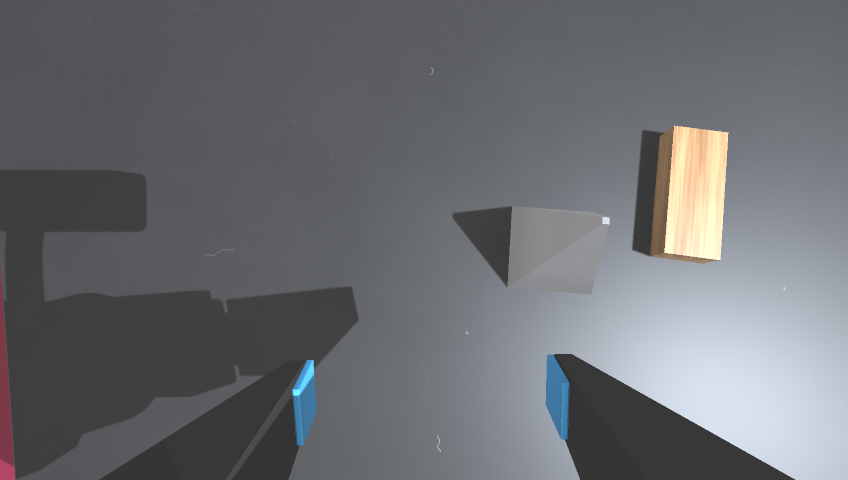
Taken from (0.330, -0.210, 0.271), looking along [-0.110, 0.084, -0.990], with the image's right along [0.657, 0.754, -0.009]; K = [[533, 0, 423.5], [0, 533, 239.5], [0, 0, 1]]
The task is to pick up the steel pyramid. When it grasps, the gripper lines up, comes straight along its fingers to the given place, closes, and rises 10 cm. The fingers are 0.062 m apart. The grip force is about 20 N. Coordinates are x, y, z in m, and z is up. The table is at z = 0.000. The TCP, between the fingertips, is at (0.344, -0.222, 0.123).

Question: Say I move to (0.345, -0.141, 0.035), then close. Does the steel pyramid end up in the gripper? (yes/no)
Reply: yes

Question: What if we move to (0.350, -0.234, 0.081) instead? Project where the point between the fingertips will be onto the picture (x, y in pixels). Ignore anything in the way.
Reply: (413, 403)

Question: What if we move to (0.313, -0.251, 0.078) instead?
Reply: (309, 354)
